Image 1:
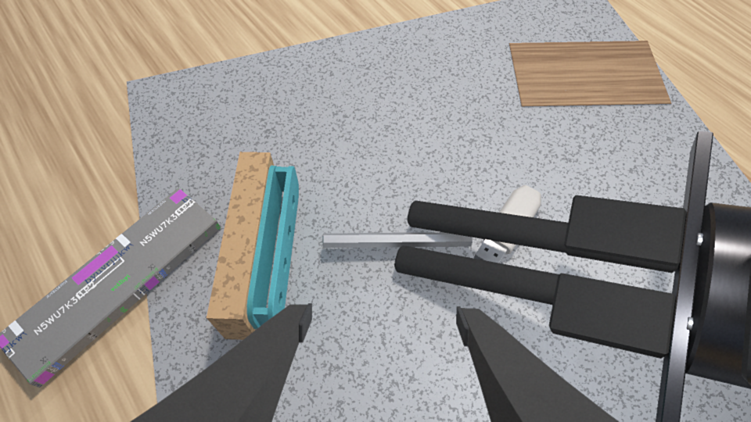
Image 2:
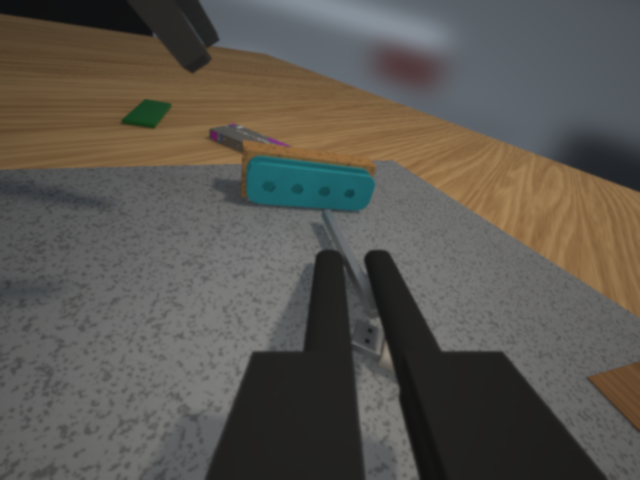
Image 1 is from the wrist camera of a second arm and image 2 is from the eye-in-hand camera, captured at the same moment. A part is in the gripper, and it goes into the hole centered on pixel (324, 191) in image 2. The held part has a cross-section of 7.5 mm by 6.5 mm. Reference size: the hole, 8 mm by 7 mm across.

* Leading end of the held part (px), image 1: (323, 240)
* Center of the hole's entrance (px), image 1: (289, 232)
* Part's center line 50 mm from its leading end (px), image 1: (423, 239)
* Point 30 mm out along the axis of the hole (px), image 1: (350, 234)
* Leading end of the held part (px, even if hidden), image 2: (326, 213)
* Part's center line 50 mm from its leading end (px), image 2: (355, 272)
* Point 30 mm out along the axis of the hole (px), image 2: (336, 218)
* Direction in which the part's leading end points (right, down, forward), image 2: [-0.29, -0.65, 0.71]
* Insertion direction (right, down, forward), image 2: [-0.24, -0.63, 0.74]
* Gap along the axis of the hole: 16.0 mm
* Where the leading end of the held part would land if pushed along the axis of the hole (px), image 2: (321, 200)
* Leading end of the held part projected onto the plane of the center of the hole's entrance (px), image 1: (291, 239)
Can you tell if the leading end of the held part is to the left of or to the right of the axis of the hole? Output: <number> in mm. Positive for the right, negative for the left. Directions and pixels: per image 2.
-4.0
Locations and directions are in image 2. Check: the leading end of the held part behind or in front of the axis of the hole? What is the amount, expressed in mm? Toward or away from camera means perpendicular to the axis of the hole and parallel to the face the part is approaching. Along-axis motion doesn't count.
Behind, 4.7 mm
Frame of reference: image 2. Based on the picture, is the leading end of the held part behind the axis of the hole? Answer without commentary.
Yes
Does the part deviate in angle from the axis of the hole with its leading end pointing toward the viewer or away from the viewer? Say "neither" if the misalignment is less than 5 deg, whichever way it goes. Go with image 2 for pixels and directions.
neither
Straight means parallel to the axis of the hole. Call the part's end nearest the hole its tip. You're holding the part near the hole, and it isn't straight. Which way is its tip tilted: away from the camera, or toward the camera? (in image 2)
toward
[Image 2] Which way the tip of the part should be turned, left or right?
It should be turned to the right.
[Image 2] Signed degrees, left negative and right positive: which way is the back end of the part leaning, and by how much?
+1.9°
